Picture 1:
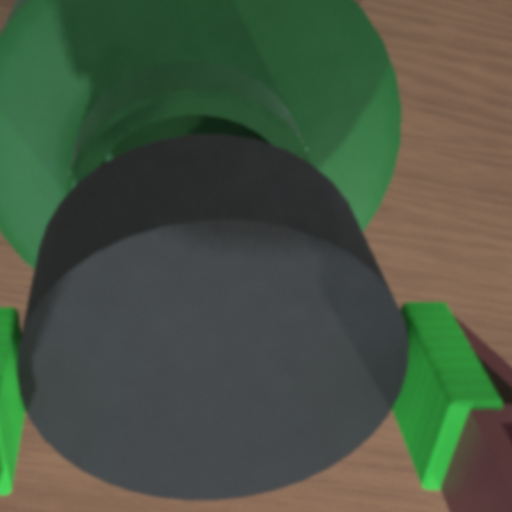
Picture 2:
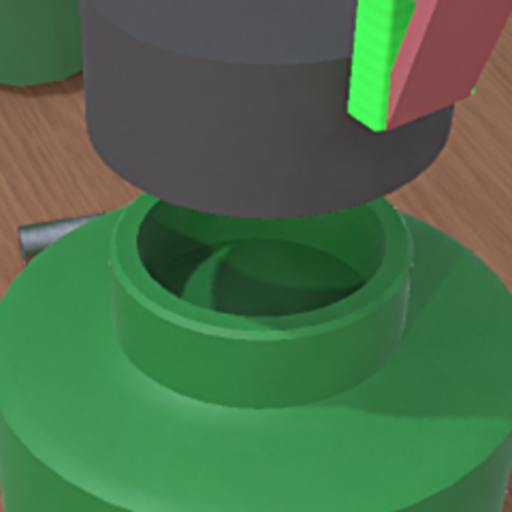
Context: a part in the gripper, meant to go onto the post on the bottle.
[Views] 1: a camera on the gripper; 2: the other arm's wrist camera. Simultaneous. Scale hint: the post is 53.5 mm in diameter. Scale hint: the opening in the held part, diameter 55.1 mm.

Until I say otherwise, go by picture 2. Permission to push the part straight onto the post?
Yes. It's lined up and straight, so slide it straight on.
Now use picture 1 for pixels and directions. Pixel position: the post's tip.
(191, 210)
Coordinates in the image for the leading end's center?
(199, 281)
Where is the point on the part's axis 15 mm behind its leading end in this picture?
(206, 336)
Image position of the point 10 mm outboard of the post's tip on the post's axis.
(194, 236)
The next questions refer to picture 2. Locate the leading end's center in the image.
(266, 113)
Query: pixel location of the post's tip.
(260, 239)
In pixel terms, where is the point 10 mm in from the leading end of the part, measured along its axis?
(269, 56)
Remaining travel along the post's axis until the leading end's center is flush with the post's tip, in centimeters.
2.44 cm
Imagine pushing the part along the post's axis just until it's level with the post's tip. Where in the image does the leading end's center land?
(260, 239)
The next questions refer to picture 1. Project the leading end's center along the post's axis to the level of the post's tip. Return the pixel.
(191, 210)
